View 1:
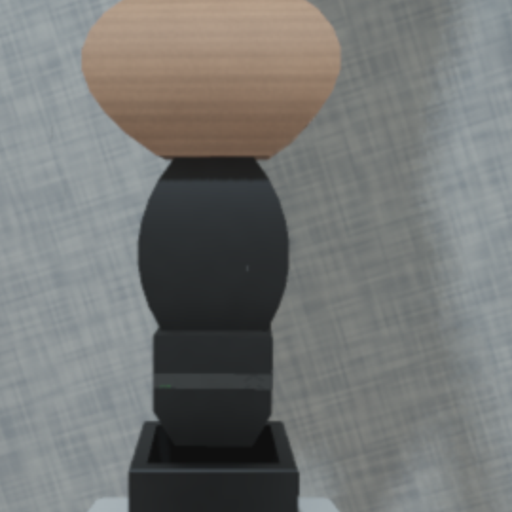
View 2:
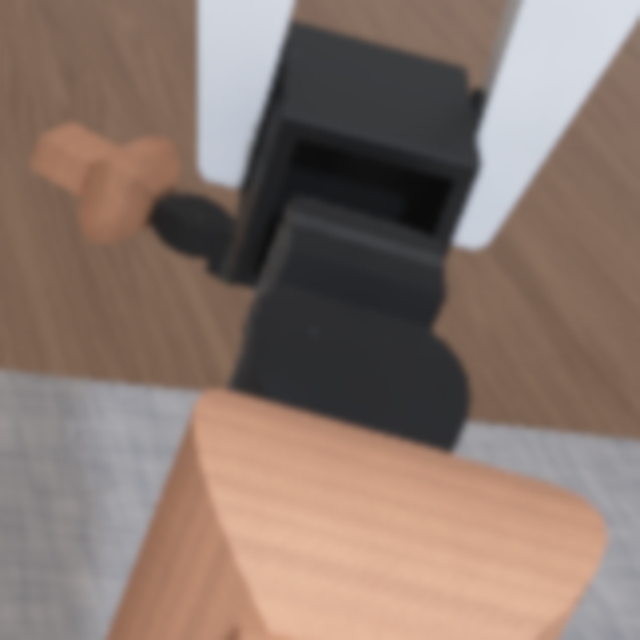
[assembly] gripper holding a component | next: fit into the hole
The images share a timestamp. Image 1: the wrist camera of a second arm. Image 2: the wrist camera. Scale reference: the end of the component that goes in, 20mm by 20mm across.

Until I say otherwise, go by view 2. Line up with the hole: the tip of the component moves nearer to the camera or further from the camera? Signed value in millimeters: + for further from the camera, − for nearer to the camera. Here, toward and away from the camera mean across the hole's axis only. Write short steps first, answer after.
View 2: tip at [341, 253], hole at [353, 227]
View 1: tip at [215, 434], hole at [213, 442]
Let g be the gap along the axis, d the offset away from view 2's camera, and s the offset to the right in view 2
s ≈ -1.6 mm
In view 2 it looks 3.5 mm out along the axis: 0.51 g + 0.86 d + 0.01 s = 3.5
In view 1 it looks 1.5 mm out along the axis: 0.95 g + 0.29 d - 0.09 s = 1.5
Solving: g = 0.2 mm, d = 4.0 mm
So: -4.0
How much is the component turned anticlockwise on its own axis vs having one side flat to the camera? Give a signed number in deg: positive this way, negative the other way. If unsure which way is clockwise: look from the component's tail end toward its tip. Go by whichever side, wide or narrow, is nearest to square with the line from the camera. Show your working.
Across its tip, its midline runs from [294, 239] to [388, 268]
Square to the camera, that would run from [291, 253] to [391, 253]
So it's rolled about 19° clockwise
So: -19
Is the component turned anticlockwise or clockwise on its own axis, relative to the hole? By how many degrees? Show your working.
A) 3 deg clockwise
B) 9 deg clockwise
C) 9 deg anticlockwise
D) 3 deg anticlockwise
Across its tip, its midline runs from [294, 239] to [388, 268]
Matched to the hole, that would run from [293, 241] to [388, 266]
So it's rolled about 3° clockwise
So: A
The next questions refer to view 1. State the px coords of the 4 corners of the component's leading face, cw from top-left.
[181, 423], [251, 424], [251, 446], [175, 445]
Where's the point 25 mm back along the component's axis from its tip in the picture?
[215, 295]
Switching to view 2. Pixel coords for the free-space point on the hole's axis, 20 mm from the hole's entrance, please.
[354, 312]
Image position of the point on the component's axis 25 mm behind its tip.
[341, 365]
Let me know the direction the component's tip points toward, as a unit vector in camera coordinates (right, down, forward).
[0.01, -0.45, 0.89]
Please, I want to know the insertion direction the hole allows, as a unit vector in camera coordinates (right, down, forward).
[0.01, -0.45, 0.89]
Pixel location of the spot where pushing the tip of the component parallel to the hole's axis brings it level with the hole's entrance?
[341, 253]
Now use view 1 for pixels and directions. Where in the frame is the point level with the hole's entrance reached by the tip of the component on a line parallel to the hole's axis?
[215, 435]
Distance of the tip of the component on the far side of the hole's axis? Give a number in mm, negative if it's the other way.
4.3
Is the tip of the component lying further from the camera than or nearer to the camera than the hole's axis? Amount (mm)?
4.3 mm further
